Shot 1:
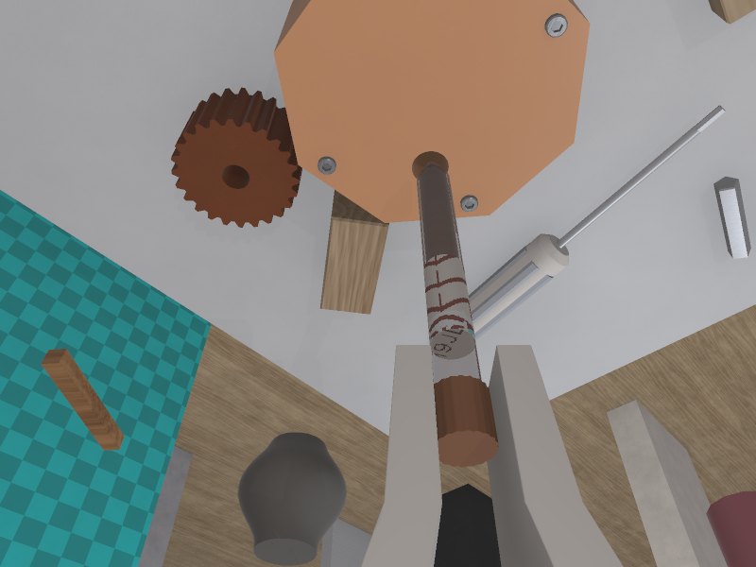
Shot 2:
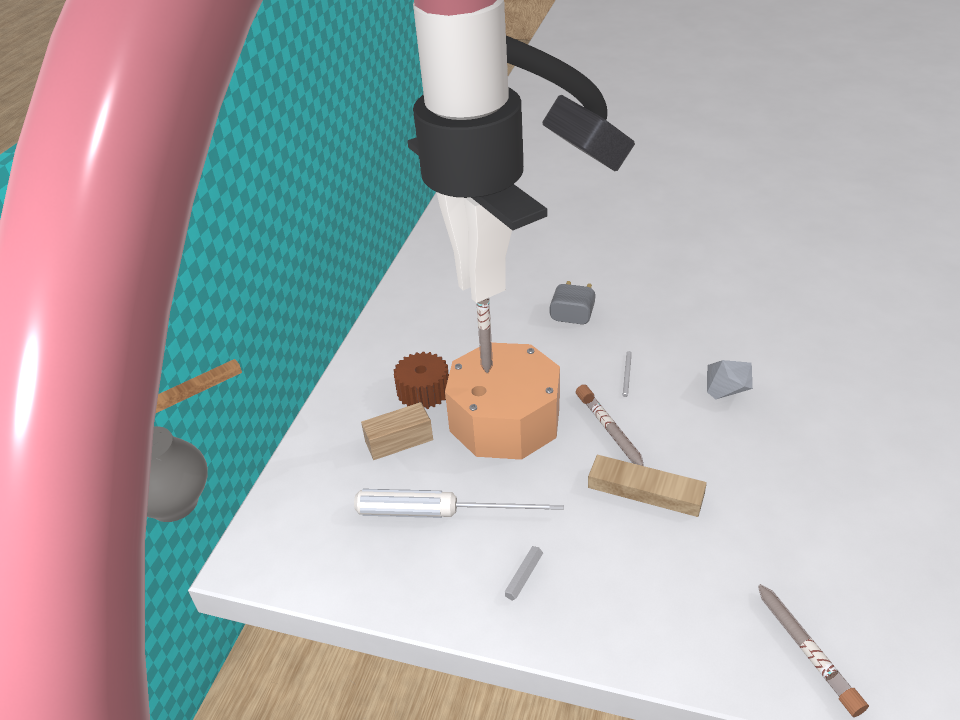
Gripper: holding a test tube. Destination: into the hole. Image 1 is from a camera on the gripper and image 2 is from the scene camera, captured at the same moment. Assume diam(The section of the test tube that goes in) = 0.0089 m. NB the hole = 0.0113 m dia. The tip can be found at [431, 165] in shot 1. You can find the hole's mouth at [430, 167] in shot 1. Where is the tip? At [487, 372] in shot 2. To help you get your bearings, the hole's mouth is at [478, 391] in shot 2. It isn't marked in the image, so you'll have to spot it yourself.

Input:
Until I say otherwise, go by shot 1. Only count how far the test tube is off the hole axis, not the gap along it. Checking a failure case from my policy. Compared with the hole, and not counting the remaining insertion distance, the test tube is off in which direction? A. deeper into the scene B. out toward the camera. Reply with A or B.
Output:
B

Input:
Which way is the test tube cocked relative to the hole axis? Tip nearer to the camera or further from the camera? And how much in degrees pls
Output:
0°
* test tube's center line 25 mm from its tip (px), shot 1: [437, 217]
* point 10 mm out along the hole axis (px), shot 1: [432, 185]
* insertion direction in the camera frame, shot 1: [0.00, -0.67, 0.74]
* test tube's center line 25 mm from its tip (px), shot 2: [485, 346]
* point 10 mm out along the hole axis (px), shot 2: [478, 381]
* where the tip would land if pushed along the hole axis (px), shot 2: [488, 385]
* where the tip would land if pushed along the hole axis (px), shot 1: [428, 141]

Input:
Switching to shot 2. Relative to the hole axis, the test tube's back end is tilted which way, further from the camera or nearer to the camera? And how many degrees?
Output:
0°

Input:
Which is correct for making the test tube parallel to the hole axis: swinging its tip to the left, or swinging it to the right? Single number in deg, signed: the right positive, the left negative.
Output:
0
